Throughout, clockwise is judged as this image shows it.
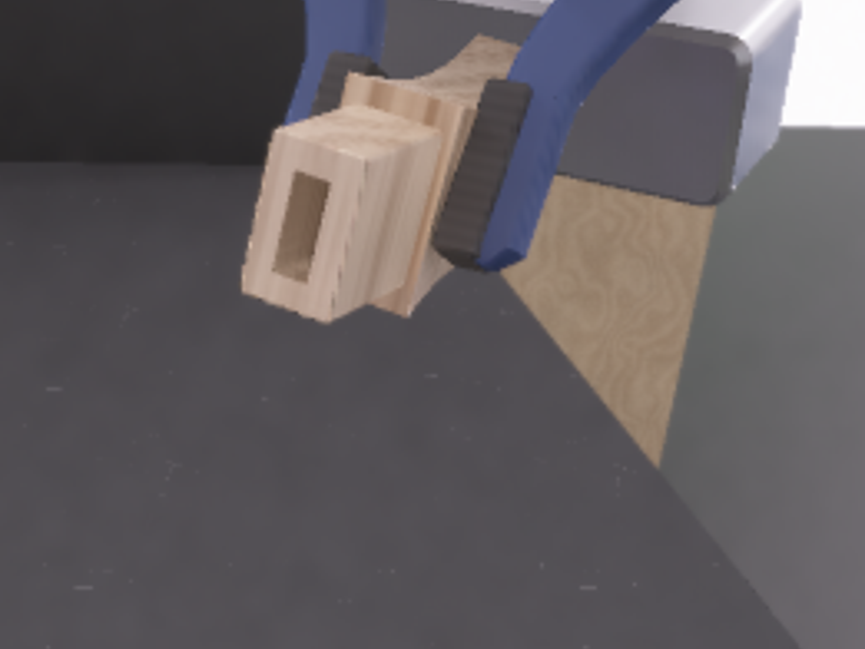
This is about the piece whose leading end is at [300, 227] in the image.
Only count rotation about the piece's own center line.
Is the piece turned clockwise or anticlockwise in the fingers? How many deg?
6° clockwise
